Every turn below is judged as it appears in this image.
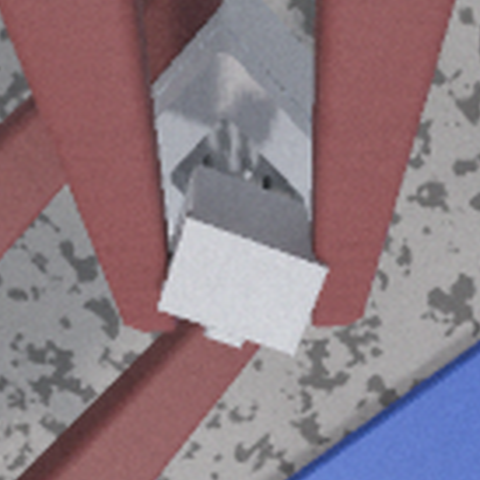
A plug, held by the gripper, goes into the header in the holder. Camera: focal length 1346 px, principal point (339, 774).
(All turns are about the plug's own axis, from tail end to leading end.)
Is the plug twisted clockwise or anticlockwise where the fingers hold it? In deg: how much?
22° clockwise

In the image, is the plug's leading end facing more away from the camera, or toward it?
away
